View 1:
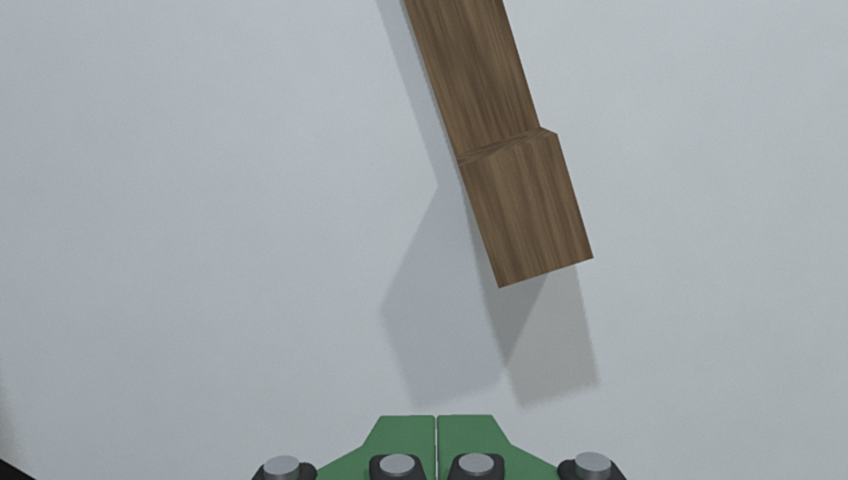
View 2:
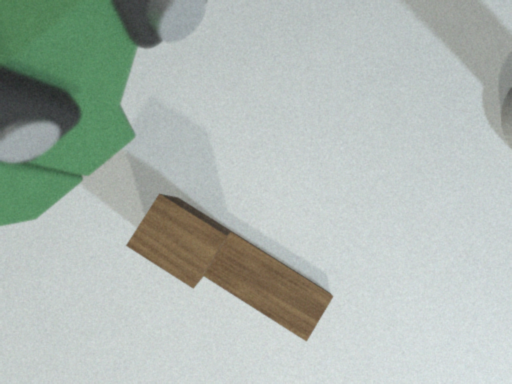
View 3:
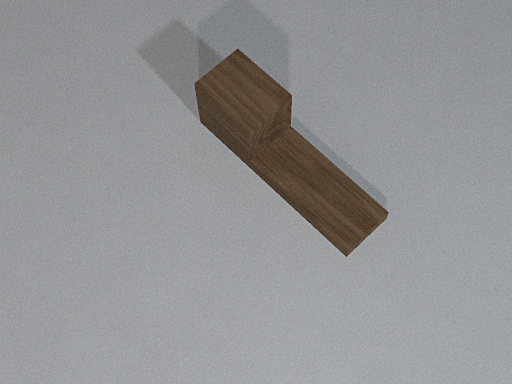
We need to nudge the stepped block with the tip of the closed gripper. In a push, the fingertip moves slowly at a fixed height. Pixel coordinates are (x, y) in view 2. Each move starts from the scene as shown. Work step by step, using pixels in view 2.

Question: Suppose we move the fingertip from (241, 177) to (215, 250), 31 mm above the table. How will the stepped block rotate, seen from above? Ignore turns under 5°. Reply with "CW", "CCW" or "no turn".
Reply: Center of mass: (208, 251)
Looking along the push, its line passes 6 mm left of the center of mass.
Pushing on the left turns it clockwise.
Answer: CW

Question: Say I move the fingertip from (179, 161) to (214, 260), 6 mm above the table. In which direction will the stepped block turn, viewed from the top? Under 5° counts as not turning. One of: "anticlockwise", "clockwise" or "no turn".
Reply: Center of mass: (208, 251)
Looking along the push, its line passes 1 mm right of the center of mass.
The fingertip meets that side 52° from head-on, so it slides along it, and the force ends up right of the center of mass.
That turns it counterclockwise.
Answer: anticlockwise
